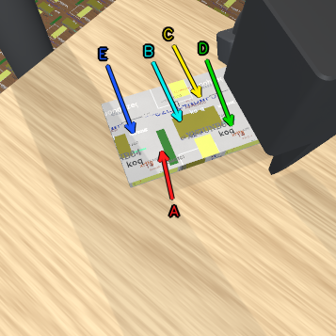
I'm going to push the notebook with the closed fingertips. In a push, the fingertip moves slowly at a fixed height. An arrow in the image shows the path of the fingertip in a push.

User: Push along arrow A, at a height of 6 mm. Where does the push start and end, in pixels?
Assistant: From (172, 198) to (162, 152)

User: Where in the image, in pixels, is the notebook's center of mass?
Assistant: (182, 122)

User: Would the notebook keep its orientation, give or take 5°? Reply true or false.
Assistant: false
